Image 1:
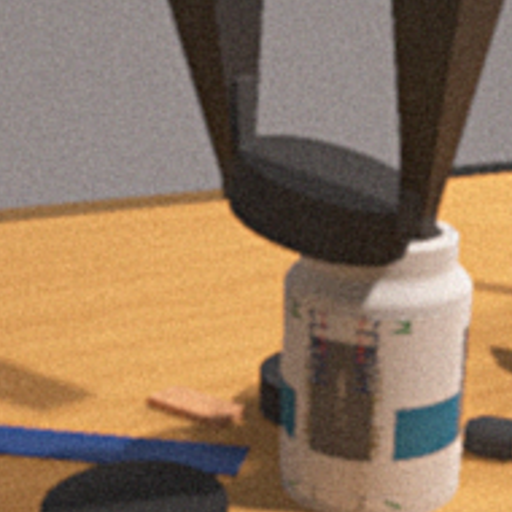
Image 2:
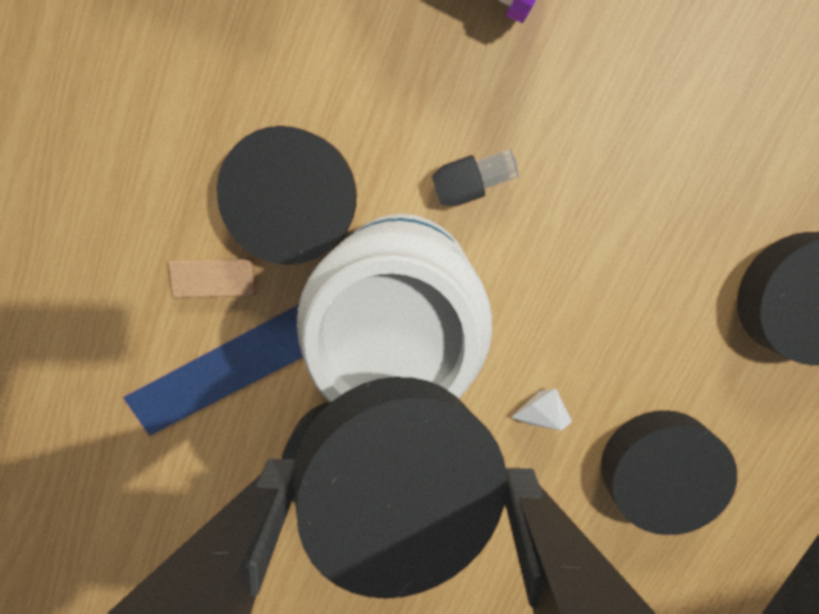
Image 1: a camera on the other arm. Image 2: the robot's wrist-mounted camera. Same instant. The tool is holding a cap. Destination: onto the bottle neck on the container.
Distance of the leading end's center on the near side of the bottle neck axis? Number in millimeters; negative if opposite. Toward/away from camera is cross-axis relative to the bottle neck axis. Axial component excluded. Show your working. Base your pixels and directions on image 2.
Image 2: leading end at [391, 468], bottle neck at [391, 346]
Image 1: leading end at [318, 224], bottle neck at [379, 229]
Let g be the gap along the axis, d the offset away from image 2's camera, and s the offset to the right in image 2
s ≈ 4.3 mm
In image 2 it looks 34.0 mm out along the axis: 0.32 g + 0.95 d - 0.04 s = 34.0
In image 1 it looks 0.8 mm out along the axis: 0.97 g - 0.18 d - 0.15 s = 0.8
Solving: g = 7.7 mm, d = 33.4 mm
Answer: -33.4
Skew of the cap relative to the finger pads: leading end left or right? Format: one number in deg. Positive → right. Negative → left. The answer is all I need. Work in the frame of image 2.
-16
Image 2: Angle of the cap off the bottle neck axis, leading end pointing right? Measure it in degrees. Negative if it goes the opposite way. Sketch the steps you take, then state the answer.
Leading end at [391, 468]
10 mm back along its center line: [400, 487]
If it were straight, that would be at [390, 489]
The difference has a component of 10.3 px right
At about 3.8 px/mm, that's 10.3 / 3.8 = 2.7 mm
Its tail end leans asin(2.7 / 10) = 16° that way, so its leading end points left
Answer: -16
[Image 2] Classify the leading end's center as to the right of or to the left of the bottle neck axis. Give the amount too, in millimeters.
Right, 4.3 mm
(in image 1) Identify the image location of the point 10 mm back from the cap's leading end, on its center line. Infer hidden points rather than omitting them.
[327, 192]
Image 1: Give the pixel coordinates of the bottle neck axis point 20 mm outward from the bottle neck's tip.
[382, 167]
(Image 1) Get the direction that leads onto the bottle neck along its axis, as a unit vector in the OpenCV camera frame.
[-0.02, 0.95, 0.30]
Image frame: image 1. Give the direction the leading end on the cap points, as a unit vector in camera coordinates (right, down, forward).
[-0.27, 0.87, 0.41]
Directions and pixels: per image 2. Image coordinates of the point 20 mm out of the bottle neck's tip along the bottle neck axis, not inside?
[387, 371]
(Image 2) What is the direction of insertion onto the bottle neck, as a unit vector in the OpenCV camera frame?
[0.03, -0.23, 0.97]
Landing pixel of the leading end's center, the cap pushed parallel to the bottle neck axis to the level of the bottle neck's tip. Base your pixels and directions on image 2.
[393, 454]
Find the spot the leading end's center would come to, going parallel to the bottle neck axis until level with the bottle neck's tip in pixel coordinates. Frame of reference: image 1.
[317, 249]
